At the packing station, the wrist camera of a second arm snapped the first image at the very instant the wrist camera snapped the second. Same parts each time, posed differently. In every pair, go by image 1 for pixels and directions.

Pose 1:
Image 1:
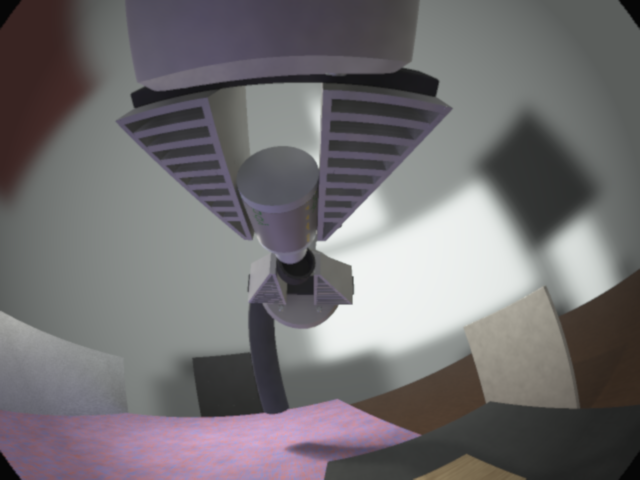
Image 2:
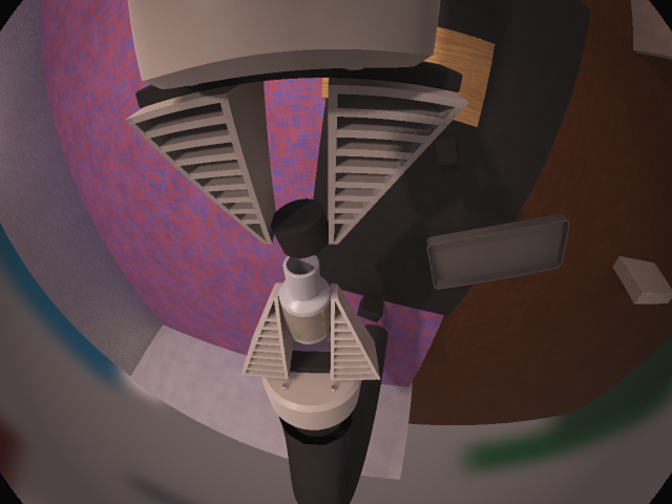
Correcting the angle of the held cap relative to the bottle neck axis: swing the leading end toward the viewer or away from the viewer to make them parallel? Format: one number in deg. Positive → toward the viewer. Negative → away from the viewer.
-6.0
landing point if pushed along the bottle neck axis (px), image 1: (295, 250)
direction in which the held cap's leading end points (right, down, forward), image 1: [0.25, -0.40, -0.88]
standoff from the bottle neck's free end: 14.3 mm

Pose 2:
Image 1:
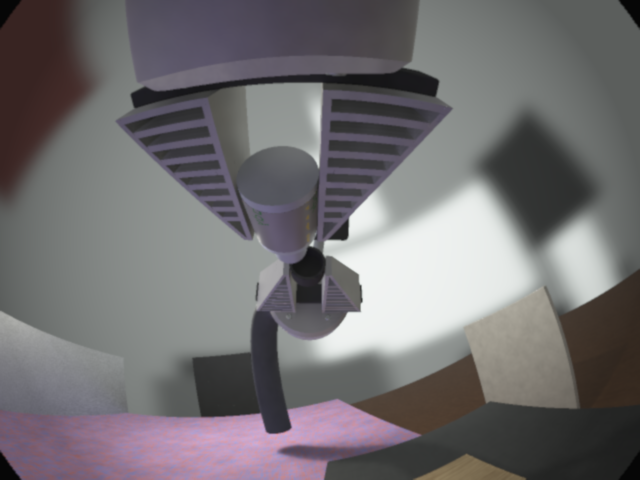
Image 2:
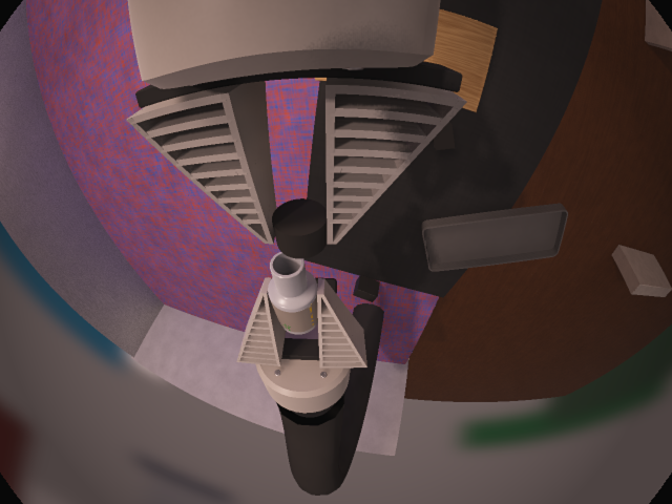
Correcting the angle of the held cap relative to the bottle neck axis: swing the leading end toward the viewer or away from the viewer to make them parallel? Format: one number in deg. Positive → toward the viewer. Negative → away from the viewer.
0.0
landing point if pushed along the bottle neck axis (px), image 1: (306, 250)
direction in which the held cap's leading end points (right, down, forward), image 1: [0.03, -0.47, -0.88]
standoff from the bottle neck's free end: 16.6 mm

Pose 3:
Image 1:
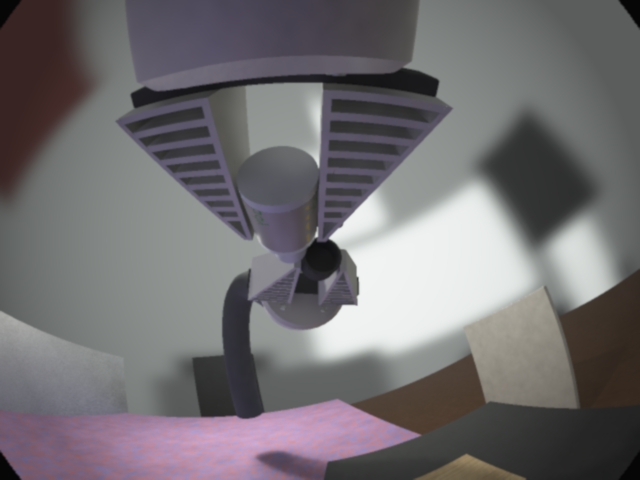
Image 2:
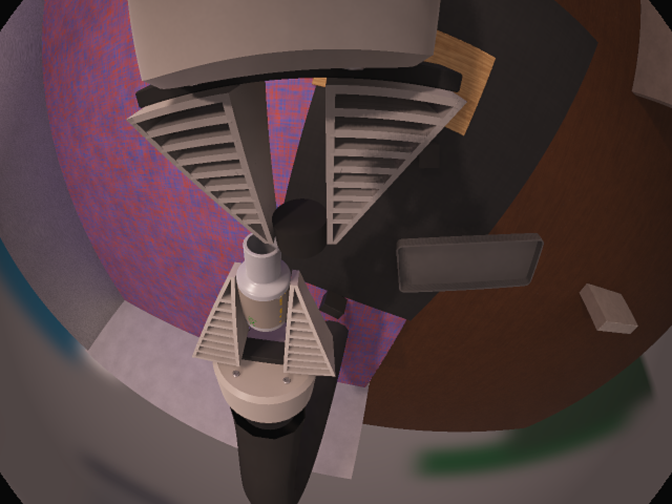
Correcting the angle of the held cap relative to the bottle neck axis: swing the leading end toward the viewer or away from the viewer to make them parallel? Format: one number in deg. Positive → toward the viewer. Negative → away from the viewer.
-5.8
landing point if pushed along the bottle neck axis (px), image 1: (322, 253)
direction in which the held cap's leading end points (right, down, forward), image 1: [0.20, -0.38, -0.90]
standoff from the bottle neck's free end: 3.1 mm

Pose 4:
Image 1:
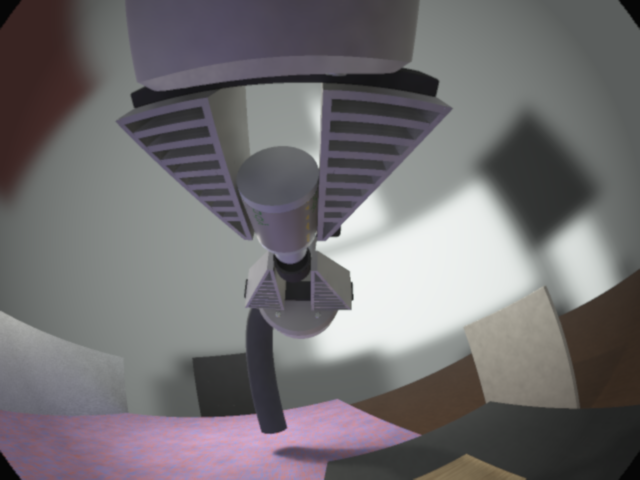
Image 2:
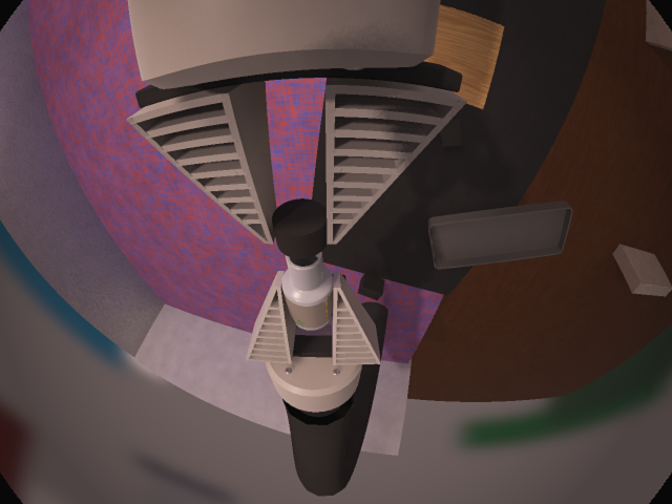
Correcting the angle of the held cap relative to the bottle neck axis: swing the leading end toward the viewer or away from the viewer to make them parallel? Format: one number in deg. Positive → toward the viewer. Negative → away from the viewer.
0.0
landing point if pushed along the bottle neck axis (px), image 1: (290, 248)
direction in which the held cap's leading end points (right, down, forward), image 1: [0.03, -0.47, -0.88]
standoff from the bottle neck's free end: 10.5 mm

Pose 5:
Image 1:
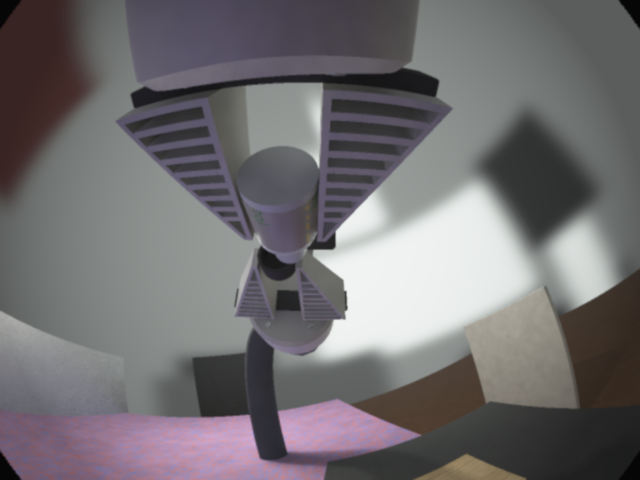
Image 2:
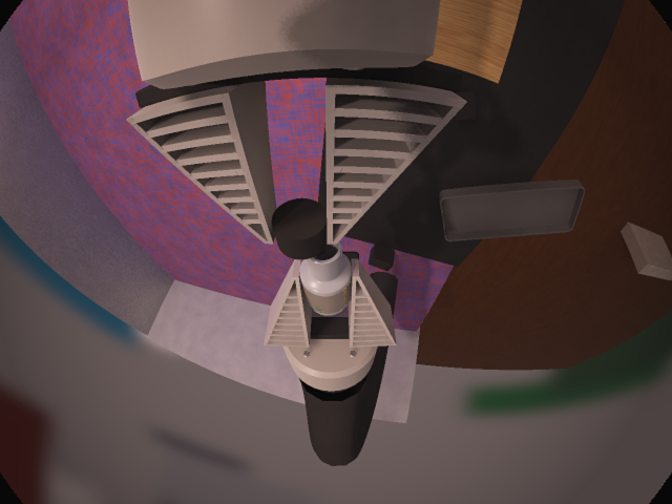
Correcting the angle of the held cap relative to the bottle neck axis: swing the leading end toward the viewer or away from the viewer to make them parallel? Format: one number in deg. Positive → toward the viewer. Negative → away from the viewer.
2.4
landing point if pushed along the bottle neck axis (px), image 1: (274, 248)
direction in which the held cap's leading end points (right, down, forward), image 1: [0.01, -0.50, -0.86]
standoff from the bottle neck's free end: 6.6 mm
